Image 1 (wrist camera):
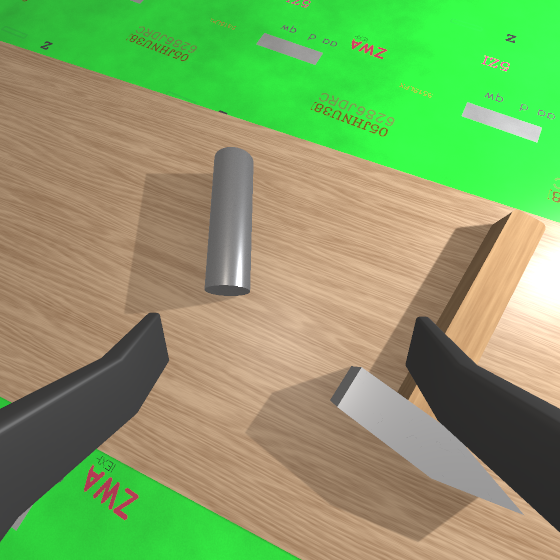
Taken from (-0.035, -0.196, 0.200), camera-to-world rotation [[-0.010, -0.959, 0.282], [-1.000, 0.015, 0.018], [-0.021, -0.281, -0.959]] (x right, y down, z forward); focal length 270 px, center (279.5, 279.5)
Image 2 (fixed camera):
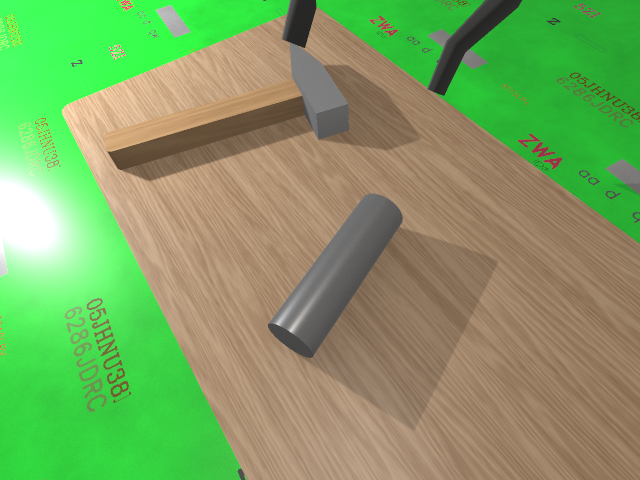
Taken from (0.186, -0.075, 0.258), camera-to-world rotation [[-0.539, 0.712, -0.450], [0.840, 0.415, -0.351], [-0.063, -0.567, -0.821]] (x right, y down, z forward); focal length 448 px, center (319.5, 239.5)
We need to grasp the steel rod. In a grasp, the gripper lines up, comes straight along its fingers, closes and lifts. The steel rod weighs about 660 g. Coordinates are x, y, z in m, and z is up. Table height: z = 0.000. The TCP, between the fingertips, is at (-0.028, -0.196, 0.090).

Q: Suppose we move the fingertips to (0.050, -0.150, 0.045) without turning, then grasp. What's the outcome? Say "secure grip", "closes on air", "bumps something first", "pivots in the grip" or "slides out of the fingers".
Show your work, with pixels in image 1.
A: Open fingertips: (137, 221) and (288, 222)
Their height above the table: 0.045 m
Way in: clear.
Between the pads: nothing. They close 0.008 m short of it.
Answer: closes on air

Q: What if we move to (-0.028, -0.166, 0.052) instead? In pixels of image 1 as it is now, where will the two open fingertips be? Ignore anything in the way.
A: (140, 344) and (321, 347)

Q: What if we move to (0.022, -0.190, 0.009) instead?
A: (211, 277) and (343, 279)

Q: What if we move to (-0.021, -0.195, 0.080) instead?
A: (174, 323) and (396, 326)

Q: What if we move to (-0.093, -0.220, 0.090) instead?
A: (215, 538) and (515, 549)

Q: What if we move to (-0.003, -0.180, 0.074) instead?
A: (152, 289) and (353, 292)

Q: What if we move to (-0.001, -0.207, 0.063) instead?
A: (213, 288) and (400, 291)

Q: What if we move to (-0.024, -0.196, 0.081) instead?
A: (175, 331) and (399, 334)

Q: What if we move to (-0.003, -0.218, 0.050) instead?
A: (238, 298) and (411, 300)
